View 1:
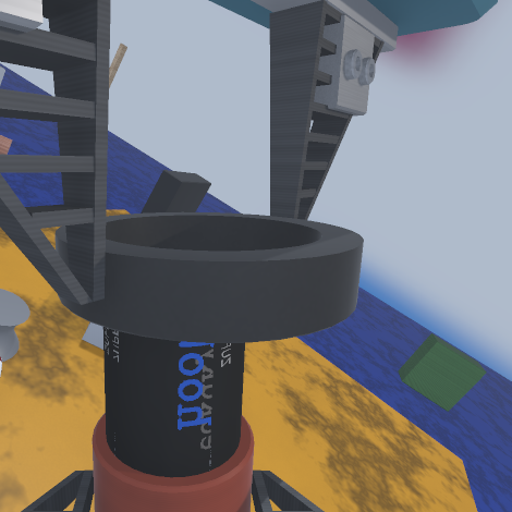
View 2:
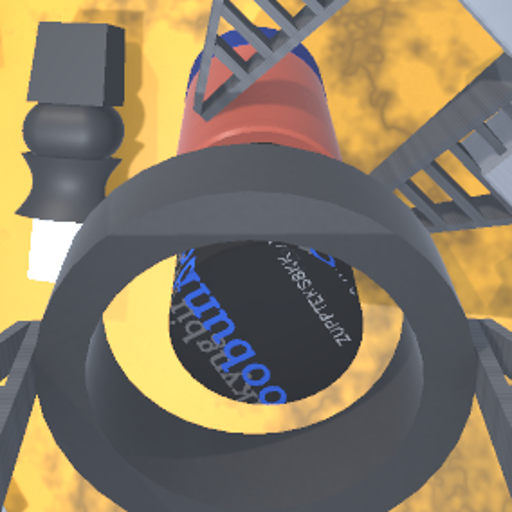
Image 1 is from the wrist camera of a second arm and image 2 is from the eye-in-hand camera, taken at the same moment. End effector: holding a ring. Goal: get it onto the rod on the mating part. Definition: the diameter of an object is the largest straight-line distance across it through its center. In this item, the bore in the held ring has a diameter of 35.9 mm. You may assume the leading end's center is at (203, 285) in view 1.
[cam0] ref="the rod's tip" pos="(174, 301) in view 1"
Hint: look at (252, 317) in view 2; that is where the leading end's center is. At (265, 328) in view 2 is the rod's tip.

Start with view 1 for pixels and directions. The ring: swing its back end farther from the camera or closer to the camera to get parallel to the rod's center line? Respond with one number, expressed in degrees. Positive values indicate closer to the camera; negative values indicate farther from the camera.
0
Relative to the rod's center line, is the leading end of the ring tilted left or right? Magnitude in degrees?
0 deg
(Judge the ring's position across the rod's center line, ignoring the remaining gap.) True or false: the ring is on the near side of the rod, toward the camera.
True
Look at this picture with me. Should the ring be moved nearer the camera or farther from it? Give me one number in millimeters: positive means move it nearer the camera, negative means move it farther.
-2 mm
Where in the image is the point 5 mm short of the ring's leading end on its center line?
(204, 255)
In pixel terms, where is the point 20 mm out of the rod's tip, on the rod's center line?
(176, 184)
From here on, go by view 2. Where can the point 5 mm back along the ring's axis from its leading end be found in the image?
(252, 350)
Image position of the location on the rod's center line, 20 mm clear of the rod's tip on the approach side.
(272, 482)
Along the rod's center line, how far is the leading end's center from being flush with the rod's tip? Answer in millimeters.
4 mm
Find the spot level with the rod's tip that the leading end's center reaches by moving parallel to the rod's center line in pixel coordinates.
(251, 295)
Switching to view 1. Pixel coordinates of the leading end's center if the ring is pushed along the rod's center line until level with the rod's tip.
(203, 305)
